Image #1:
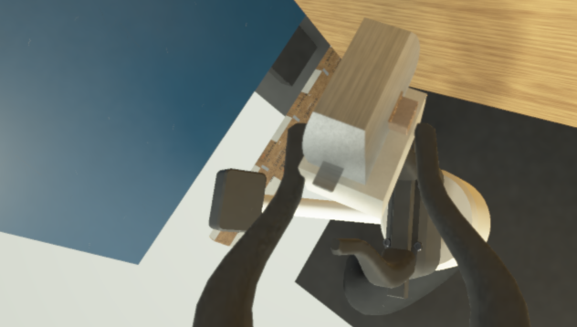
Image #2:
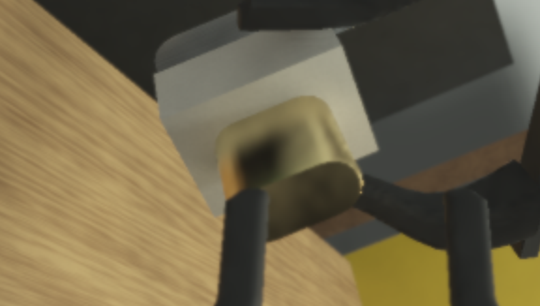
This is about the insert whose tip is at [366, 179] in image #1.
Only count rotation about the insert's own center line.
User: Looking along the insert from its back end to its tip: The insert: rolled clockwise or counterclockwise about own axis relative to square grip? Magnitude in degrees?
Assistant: clockwise, 23 degrees

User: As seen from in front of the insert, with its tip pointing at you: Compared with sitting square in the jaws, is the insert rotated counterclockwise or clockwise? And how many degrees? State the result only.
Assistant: counterclockwise, 23 degrees

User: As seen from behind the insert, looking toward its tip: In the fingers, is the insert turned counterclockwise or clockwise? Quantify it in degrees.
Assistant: clockwise, 23 degrees
